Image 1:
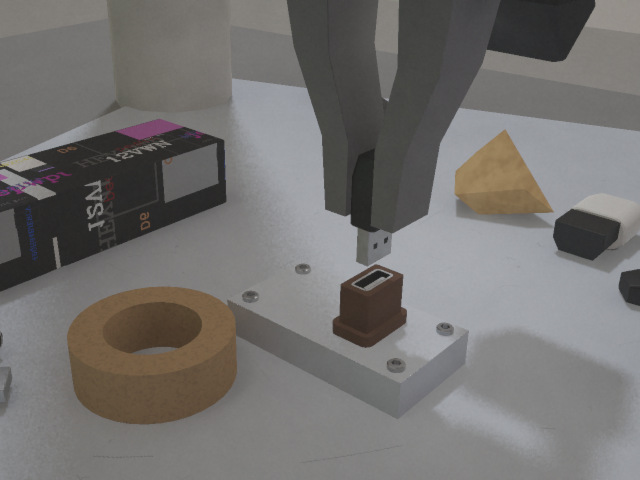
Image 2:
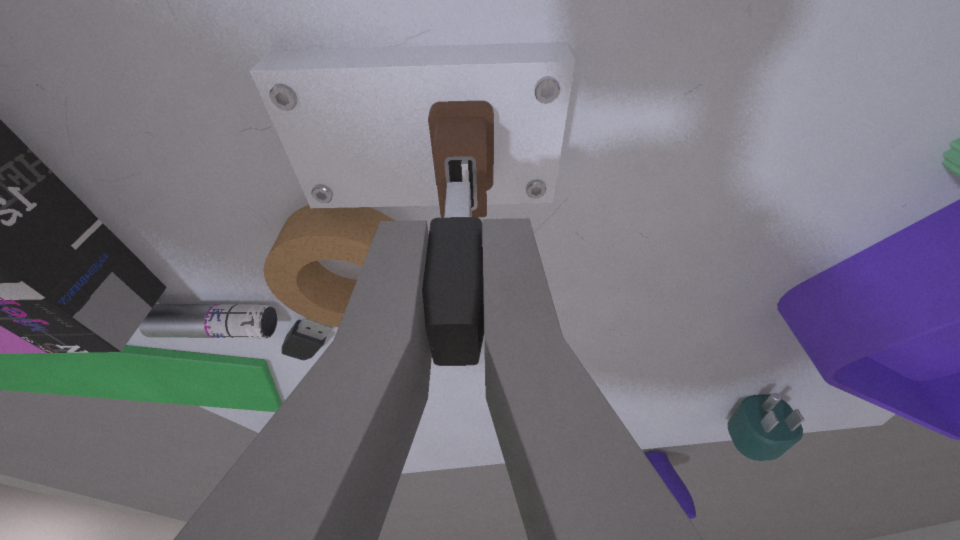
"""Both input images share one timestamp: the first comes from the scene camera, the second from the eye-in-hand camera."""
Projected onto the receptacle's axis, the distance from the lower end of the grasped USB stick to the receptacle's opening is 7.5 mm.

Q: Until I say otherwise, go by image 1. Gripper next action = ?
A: It's lined up and straight, so push it straight in.
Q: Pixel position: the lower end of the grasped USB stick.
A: (373, 257)
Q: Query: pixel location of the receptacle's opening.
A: (372, 279)
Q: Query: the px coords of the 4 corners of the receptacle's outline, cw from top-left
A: (353, 284), (377, 269), (391, 275), (366, 290)
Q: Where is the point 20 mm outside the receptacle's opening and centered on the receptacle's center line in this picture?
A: (375, 220)
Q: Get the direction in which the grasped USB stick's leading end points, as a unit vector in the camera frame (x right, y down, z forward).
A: [-0.02, 0.90, 0.44]
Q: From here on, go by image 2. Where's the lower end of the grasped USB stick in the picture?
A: (460, 205)
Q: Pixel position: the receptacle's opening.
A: (461, 185)
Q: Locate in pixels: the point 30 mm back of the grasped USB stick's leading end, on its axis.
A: (454, 327)
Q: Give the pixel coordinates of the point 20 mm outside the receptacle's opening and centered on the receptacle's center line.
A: (458, 248)
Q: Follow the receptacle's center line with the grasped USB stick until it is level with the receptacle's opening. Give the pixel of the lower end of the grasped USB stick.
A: (461, 184)
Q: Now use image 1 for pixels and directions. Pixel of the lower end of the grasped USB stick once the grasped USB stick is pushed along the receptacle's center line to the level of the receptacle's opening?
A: (372, 279)
